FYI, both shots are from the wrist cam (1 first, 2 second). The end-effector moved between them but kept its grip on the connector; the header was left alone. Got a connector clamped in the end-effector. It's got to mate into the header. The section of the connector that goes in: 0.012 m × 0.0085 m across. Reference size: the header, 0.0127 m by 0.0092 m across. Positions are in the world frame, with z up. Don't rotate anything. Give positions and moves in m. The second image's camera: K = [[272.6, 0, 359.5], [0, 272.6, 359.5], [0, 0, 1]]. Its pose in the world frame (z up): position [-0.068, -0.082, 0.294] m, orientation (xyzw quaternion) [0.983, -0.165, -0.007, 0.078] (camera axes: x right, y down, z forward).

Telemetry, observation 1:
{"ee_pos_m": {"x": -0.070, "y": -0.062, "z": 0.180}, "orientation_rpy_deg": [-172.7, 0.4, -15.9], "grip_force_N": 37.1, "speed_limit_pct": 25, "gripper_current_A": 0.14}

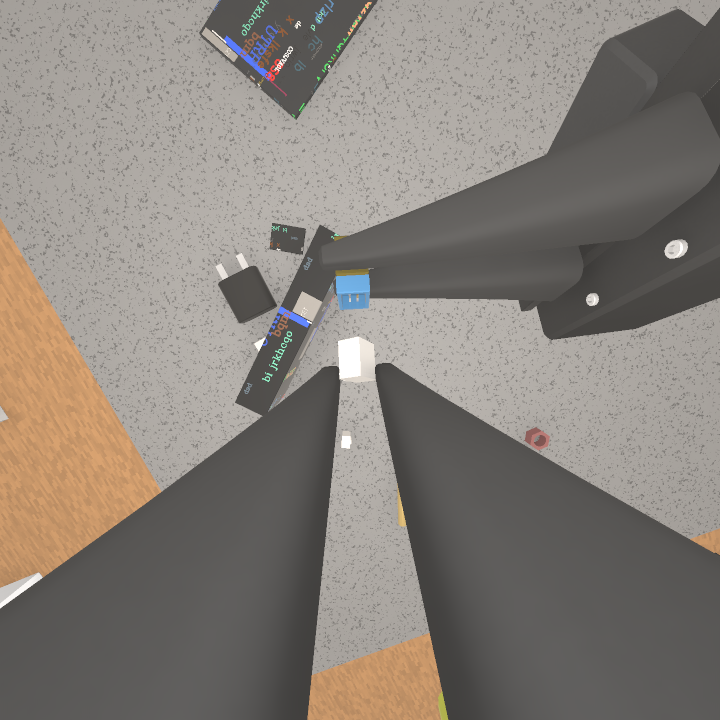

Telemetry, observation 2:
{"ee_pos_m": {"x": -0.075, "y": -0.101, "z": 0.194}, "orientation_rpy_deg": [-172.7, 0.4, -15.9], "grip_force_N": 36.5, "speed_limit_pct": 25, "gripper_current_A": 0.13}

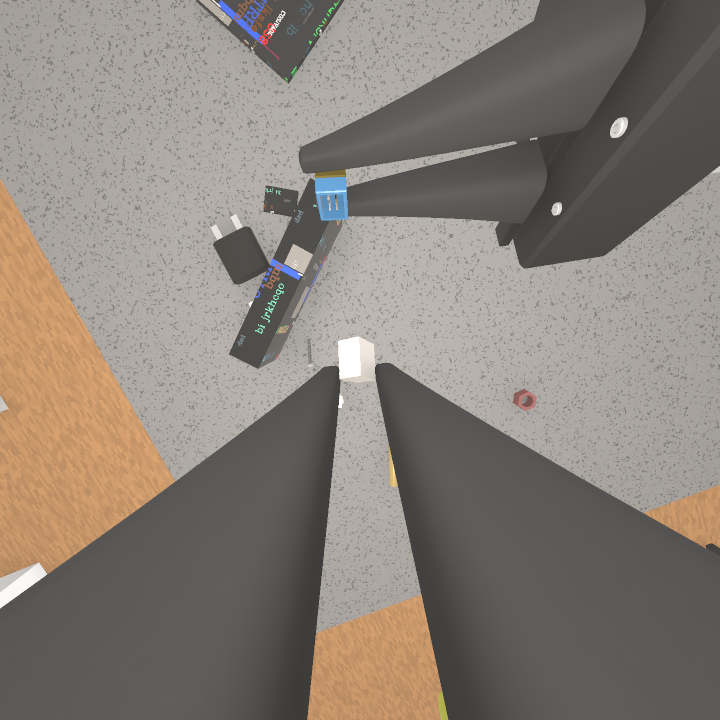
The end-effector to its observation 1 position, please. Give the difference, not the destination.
{"x": 0.005, "y": 0.039, "z": -0.014}
